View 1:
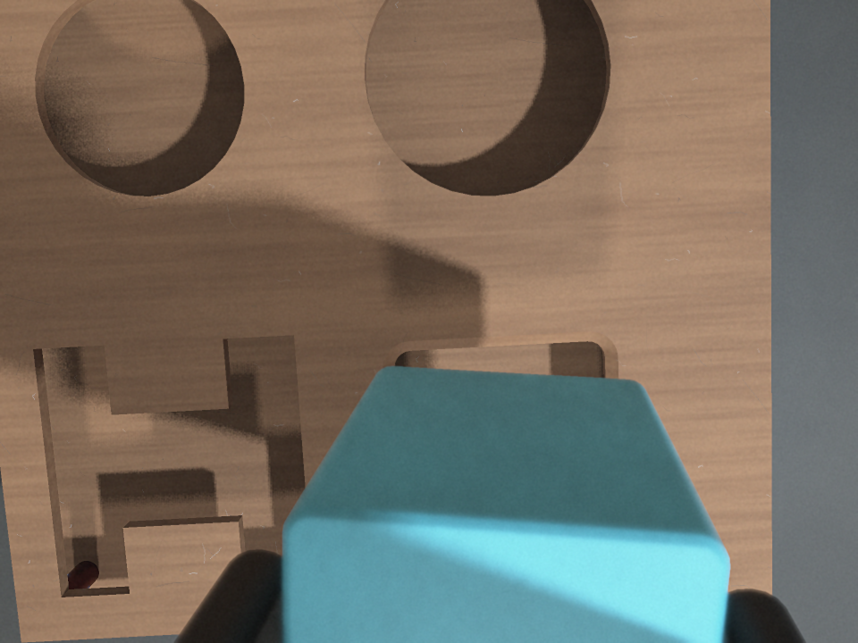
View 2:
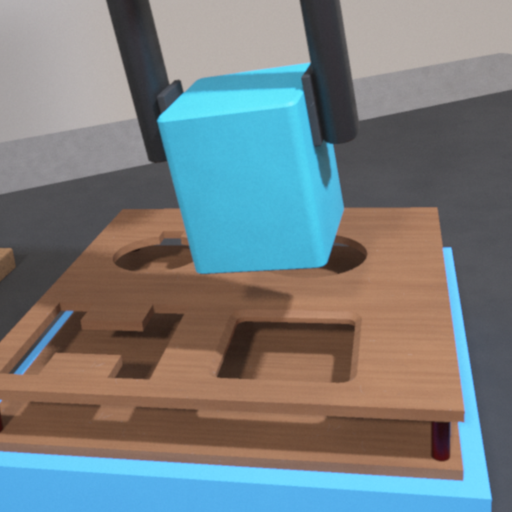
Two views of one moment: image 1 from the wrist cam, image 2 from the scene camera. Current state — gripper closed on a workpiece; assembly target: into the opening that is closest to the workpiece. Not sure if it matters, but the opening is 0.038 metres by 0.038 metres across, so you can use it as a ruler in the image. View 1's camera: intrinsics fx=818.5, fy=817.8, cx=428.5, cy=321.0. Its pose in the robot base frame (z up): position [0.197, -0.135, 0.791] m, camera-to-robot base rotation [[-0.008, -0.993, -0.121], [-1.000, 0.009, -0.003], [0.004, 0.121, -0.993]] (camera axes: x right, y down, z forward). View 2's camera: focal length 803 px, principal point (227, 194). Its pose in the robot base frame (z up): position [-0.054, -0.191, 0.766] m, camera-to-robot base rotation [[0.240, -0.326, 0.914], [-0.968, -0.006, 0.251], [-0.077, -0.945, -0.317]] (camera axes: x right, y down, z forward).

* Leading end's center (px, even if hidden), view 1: (502, 497)
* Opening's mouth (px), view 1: (504, 451)
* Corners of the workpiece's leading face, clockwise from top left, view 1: (379, 369), (642, 383), (621, 622), (376, 601)
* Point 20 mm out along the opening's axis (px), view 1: (516, 486)
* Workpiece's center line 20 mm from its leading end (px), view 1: (499, 569)
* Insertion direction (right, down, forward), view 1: [0.00, -0.12, 0.99]
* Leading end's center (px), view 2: (272, 240)
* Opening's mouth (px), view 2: (288, 342)
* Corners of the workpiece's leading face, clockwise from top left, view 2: (230, 217), (342, 208), (323, 267), (196, 274)
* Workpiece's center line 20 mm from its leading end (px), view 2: (259, 177)
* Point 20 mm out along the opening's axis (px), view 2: (284, 281)
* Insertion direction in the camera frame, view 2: [0.08, 0.95, 0.32]
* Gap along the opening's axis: 32 mm
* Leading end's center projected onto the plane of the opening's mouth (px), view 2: (279, 338)
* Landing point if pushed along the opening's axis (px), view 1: (486, 438)

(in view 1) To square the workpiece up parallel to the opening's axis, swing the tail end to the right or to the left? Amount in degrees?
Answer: 8° right

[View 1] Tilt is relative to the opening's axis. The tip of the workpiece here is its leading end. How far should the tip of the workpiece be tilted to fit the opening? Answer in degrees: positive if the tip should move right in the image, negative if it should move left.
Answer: -8°

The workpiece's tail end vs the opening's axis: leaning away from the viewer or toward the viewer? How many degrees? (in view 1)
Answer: 3° away

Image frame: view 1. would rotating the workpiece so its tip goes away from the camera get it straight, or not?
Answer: yes

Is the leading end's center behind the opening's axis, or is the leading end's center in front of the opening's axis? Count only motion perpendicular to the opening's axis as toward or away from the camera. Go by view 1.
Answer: In front

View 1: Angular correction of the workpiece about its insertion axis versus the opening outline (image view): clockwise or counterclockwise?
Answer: counterclockwise

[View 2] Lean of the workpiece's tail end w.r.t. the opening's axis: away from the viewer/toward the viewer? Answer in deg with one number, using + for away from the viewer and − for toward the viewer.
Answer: -4

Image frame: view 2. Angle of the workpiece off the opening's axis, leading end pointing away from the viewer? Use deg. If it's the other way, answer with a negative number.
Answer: 4
